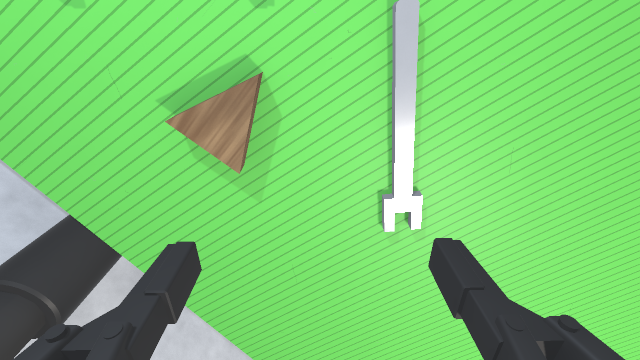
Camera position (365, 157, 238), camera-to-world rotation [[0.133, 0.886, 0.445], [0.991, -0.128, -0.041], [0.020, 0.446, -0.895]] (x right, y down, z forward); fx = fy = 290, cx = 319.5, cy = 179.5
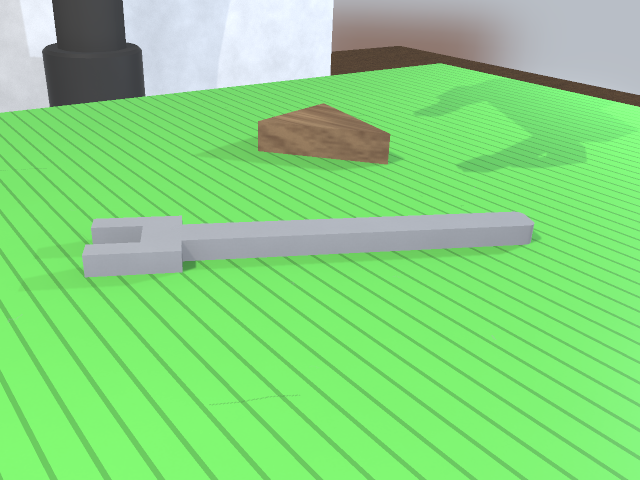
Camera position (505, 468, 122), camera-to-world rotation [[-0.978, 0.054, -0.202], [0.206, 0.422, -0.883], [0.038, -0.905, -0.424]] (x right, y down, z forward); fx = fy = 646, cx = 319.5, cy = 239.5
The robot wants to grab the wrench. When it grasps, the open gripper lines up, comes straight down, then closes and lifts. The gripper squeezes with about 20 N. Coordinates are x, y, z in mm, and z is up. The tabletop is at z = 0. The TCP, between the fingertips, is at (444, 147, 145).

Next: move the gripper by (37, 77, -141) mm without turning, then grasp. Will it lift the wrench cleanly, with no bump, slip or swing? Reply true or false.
true

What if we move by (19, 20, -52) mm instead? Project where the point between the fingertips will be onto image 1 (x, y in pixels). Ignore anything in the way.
(352, 215)

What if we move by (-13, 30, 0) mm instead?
(387, 218)

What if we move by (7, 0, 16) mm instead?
(318, 297)

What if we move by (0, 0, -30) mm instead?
(315, 213)
